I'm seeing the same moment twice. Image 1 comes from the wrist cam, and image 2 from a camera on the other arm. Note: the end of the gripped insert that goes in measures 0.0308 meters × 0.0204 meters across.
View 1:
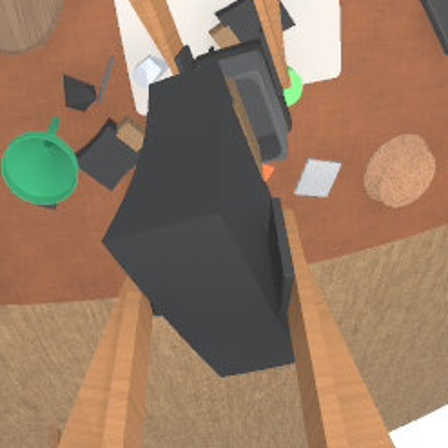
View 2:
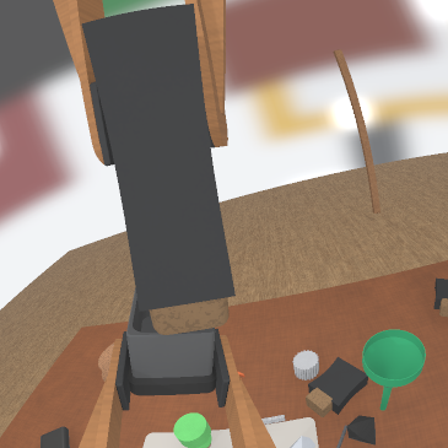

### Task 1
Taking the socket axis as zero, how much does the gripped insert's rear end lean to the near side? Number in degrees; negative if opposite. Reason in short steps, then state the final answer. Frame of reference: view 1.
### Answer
If it were straight, the gripped insert would be seen about 35° from end-on
It's seen about 31° from end-on
Its rear end leans 35 - 31 = 4° to the near side, so its tip points to the far side
Final answer: 4
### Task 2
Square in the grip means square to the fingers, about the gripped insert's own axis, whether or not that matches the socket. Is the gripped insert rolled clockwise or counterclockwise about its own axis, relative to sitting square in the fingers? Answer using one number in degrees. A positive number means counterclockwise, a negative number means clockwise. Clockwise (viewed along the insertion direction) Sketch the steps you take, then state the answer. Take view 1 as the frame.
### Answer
Across its tip, its midline runs from [188, 132] to [245, 113]
Square in the fingers, that would run from [186, 123] to [247, 123]
So it's rolled about 20° counterclockwise
Final answer: 20
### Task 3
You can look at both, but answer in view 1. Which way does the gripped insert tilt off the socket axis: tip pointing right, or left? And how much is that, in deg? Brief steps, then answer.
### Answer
Tip at [216, 123]
50 mm back along its center line: [218, 238]
If it were straight, that would be at [188, 244]
The difference has a component of 28.0 px right
At about 4.48 px/mm, that's 28.0 / 4.48 = 6.2 mm
Its rear end leans asin(6.2 / 50) = 7° that way, so its tip points left
Final answer: left, 7°
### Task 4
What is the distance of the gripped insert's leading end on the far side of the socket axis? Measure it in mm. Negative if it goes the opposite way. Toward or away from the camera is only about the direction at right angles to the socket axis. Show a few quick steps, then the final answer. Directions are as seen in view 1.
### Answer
View 1: tip at [216, 123], socket at [238, 125]
View 2: tip at [188, 302], socket at [169, 302]
Let g be the gap along the axis, d the offset away from view 1's camera, and s the offset to the right in view 1
s ≈ -7.0 mm
In view 1 it looks 0.3 mm out along the axis: 0.56 g + 0.83 d + 0.04 s = 0.3
In view 2 it looks -0.3 mm out along the axis: 0.87 g + 0.43 d + 0.25 s = -0.3
Solving: g = 2.0 mm, d = -0.6 mm
Final answer: -0.6
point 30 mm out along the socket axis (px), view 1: [228, 188]
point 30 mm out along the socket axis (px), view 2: [167, 208]
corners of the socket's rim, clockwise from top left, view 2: [139, 281], [198, 280], [210, 330], [131, 332]
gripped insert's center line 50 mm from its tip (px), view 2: [159, 131]
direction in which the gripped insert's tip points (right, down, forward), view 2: [0.16, 0.90, 0.41]
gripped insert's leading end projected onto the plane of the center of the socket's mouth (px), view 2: [188, 308]
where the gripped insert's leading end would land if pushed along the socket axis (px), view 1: [217, 119]
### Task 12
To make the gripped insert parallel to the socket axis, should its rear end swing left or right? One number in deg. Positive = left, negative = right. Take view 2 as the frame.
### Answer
-8
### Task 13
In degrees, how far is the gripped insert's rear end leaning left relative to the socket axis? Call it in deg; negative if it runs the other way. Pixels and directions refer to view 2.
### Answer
8
